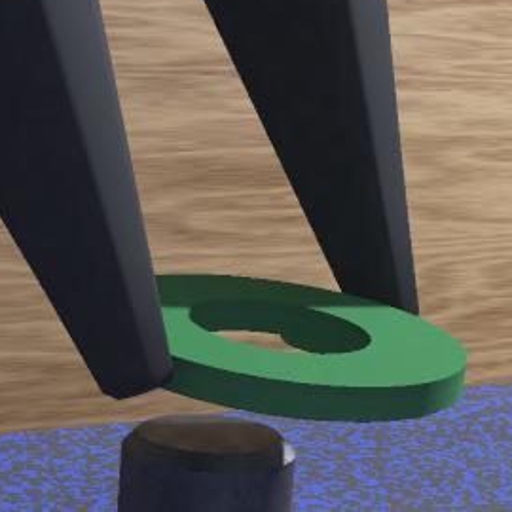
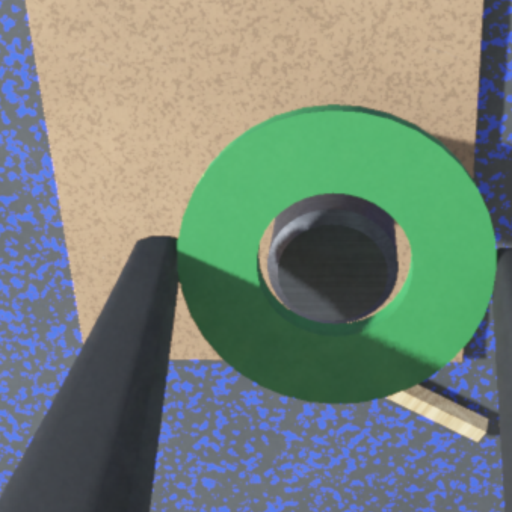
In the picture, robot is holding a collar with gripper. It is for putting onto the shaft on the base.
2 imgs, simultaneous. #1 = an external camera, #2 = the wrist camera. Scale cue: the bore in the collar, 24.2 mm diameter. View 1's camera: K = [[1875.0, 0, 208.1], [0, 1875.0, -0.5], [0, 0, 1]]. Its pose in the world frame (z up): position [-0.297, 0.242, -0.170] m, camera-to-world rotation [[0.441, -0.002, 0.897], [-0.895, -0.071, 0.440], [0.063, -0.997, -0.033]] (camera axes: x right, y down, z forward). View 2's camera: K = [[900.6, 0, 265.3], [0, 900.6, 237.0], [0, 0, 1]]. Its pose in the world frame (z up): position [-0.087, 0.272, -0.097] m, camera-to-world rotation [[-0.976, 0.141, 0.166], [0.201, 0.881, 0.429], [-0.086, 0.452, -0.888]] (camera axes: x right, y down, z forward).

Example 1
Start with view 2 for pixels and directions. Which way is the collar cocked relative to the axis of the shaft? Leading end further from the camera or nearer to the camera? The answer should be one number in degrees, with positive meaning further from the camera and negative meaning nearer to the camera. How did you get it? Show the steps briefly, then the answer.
If it were straight, the collar would be seen about 28° from end-on
It's seen about 23° from end-on
Its rear end leans 28 - 23 = 5° nearer to the camera, so its leading end points further from the camera
Answer: 5

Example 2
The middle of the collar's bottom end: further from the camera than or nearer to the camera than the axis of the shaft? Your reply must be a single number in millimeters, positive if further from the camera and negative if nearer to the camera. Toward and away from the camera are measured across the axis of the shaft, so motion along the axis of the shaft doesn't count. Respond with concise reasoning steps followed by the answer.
View 2: leading end at [334, 255], shaft at [332, 273]
View 1: leading end at [274, 358], shaft at [209, 432]
Let g be the gap along the axis, d the offset away from view 2's camera, and s the offset to the right in view 2
s ≈ 0.2 mm
In view 2 it looks -2.9 mm out along the axis: 0.49 g + 0.87 d = -2.9
In view 1 it looks 10.0 mm out along the axis: 0.97 g + 0.15 d - 0.21 s = 10.0
Solving: g = 11.9 mm, d = -10.0 mm
Answer: -10.0

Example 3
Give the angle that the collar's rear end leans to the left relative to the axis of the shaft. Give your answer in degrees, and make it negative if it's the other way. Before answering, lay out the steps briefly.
Leading end at [334, 255]
10 mm back along its center line: [333, 281]
If it were straight, that would be at [333, 287]
The difference has a component of 0.0 px to the left
At about 6.71 px/mm, that's 0.0 / 6.71 = 0.0 mm
Its rear end leans asin(0.0 / 10) = 0° that way
Answer: 0
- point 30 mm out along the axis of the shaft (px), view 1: [223, 210]
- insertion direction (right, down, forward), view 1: [-0.06, 1.00, 0.03]
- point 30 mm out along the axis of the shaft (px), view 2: [328, 373]
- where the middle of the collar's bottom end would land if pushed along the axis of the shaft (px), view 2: [335, 222]
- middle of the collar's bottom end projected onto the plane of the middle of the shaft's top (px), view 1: [268, 449]

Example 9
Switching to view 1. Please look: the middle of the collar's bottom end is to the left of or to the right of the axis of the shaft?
right

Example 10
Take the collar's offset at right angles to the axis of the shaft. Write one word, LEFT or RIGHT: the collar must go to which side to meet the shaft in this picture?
LEFT

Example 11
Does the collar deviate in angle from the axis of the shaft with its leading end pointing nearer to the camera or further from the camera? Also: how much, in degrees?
3° further

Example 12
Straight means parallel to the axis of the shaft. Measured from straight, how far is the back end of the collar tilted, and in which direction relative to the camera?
3°, toward the camera
